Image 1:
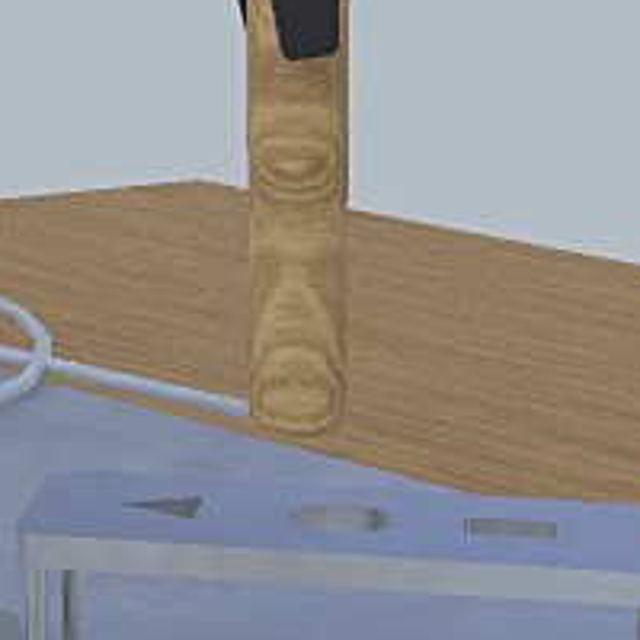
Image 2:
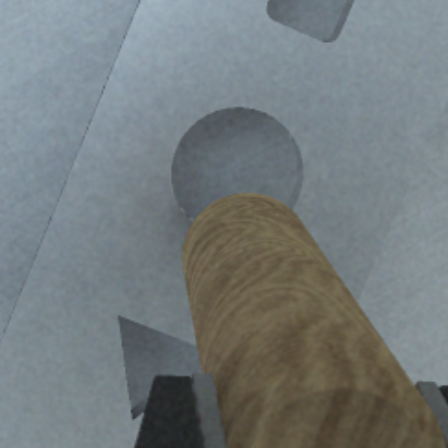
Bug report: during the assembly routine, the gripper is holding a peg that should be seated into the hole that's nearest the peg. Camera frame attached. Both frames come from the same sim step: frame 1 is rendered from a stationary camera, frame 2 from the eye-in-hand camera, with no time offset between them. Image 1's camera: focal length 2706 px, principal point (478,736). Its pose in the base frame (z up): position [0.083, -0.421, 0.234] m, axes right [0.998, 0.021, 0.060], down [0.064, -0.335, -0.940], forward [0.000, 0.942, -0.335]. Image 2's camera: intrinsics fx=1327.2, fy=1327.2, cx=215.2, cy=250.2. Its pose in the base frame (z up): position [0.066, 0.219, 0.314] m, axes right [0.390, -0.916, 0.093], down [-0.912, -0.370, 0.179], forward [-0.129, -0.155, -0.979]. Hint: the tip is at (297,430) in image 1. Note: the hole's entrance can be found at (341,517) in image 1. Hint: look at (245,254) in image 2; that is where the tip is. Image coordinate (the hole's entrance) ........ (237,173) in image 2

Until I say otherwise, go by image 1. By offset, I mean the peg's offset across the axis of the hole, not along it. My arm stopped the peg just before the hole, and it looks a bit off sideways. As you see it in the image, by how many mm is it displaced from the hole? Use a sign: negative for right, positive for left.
+11.0 mm
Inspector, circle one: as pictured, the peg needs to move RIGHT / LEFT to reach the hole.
Right
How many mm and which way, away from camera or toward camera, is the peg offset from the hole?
2.9 mm toward the camera.
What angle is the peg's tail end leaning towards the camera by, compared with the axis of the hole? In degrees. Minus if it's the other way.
-1
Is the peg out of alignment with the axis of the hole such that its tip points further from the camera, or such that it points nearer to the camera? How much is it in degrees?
nearer, 1°
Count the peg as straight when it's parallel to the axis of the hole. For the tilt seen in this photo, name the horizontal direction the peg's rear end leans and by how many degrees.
Left, 2°
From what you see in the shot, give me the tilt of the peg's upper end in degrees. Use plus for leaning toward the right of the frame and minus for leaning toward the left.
-2°
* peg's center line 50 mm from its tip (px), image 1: (297,207)
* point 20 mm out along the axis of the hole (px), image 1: (345,432)
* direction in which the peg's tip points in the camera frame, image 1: [-0.02, 0.95, 0.32]
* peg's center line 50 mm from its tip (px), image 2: (277,332)
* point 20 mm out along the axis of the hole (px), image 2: (250,188)
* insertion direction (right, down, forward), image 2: [-0.09, -0.18, 0.98]
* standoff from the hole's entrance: 20.6 mm
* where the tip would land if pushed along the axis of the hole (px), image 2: (233,234)
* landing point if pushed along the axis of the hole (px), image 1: (293,518)
